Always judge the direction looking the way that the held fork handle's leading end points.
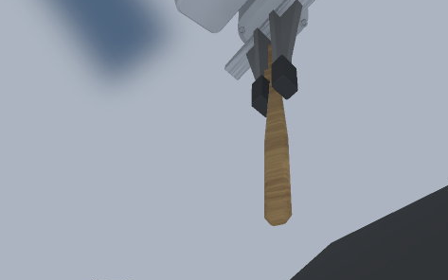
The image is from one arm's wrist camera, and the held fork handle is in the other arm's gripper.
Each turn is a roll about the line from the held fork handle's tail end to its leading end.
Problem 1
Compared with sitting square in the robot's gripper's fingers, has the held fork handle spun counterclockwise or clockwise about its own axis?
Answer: Counterclockwise
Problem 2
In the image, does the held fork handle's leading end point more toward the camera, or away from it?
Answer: Toward
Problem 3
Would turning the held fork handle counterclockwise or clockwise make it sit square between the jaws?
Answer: Clockwise
